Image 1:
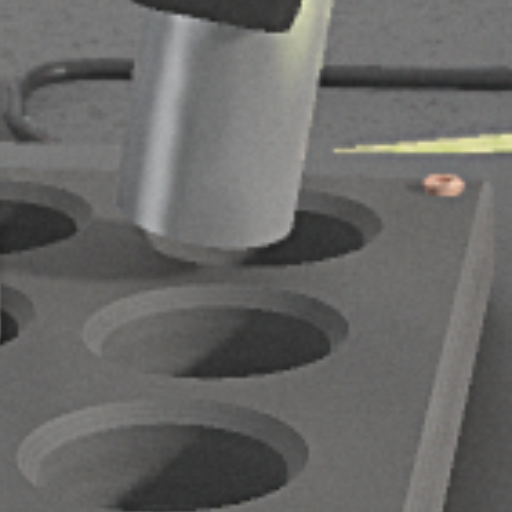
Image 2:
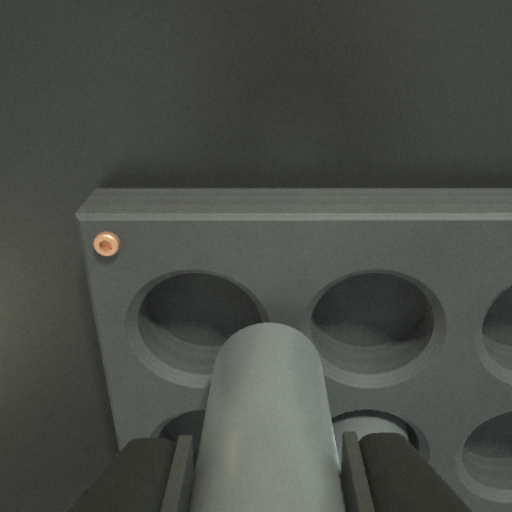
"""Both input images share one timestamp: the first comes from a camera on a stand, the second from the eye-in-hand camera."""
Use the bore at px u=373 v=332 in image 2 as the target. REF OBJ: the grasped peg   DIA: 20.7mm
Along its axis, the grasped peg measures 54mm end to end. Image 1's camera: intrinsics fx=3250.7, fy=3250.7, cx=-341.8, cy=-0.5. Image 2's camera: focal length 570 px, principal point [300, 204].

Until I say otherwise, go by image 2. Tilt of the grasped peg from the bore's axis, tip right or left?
Left
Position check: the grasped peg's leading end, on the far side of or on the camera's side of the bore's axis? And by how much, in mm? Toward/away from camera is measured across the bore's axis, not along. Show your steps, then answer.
Image 2: tip at [268, 372], bore at [373, 332]
Image 1: tip at [203, 208], bore at [214, 329]
Let g be the gap along the axis, d the offset away from image 2's camera, and s the offset to the right in image 2
s ≈ -20.8 mm
In image 2 it looks 4.3 mm out along the axis: 0.61 g + 0.78 d + 0.11 s = 4.3
In image 1 it looks 13.9 mm out along the axis: 0.93 g + 0.04 d - 0.36 s = 13.9
Solving: g = 6.8 mm, d = 3.2 mm
Answer: Far side, 3.2 mm
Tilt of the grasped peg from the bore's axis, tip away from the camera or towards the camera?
Away
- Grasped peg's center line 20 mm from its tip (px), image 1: [229, 49]
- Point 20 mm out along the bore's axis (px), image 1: [208, 156]
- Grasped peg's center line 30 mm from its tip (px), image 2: [267, 484]
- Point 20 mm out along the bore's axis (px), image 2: [386, 406]
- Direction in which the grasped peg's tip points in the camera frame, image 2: [-0.06, -0.24, 0.97]
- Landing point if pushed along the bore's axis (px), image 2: [269, 349]
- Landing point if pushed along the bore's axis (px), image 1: [204, 264]
